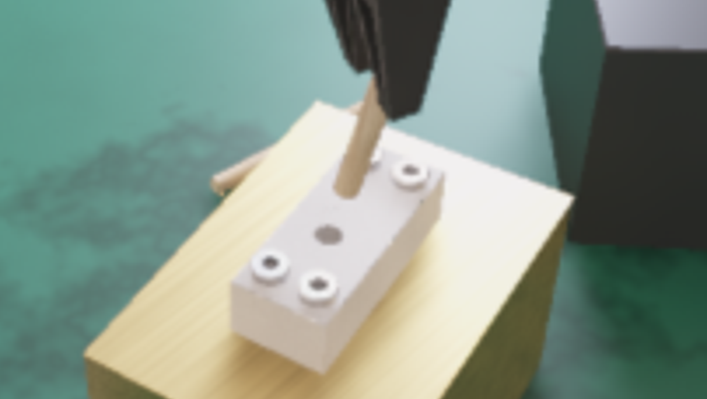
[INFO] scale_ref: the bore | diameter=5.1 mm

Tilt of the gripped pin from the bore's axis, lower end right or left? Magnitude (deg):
Left, 10°
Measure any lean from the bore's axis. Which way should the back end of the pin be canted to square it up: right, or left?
It should be canted left.
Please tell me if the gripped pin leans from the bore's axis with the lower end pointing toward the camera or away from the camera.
Away
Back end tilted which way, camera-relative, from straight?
Toward the camera.
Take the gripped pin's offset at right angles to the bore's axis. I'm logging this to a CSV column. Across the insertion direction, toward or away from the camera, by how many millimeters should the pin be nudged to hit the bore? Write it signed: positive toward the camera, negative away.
-9.0
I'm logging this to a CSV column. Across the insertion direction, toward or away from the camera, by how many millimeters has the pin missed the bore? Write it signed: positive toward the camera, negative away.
9.0
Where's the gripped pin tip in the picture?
(346,189)
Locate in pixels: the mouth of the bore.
(328,235)
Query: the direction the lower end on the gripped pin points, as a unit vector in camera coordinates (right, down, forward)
[-0.09, 0.63, 0.77]
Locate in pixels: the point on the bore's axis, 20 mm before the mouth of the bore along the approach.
(332,145)
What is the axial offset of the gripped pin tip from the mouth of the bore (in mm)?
18.9 mm
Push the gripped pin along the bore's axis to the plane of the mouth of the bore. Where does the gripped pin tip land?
(341,274)
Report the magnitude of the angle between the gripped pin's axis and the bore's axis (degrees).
15°
